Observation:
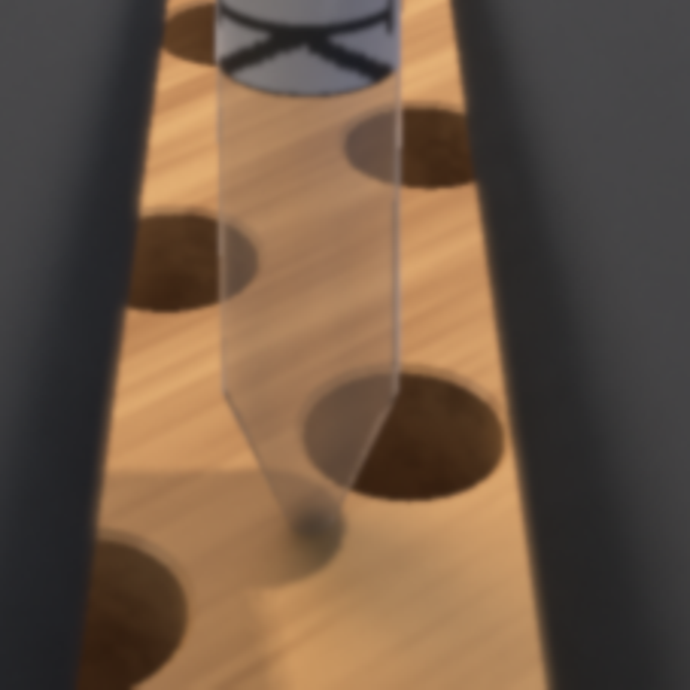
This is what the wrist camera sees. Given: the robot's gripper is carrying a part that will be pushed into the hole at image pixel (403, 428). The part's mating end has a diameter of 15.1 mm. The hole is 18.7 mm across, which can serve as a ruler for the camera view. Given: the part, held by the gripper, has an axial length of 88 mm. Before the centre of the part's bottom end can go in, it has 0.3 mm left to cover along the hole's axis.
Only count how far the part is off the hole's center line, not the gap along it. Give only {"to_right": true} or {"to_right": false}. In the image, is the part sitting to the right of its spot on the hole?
{"to_right": false}

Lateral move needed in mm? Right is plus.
8.3 mm

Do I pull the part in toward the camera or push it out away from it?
Push it out away from the camera, 13.2 mm.

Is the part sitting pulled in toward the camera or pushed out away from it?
Pulled in toward the camera, 13.2 mm.

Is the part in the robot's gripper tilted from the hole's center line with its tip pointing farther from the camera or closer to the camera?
Closer

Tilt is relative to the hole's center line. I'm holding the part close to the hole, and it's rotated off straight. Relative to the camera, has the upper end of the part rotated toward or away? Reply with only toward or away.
away
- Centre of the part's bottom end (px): (310, 522)
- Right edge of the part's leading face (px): (332, 522)
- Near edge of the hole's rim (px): (405, 496)
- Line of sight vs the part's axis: 54 deg
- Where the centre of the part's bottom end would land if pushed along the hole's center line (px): (310, 524)
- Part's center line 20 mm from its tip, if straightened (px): (310, 321)
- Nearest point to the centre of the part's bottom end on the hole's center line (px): (404, 426)
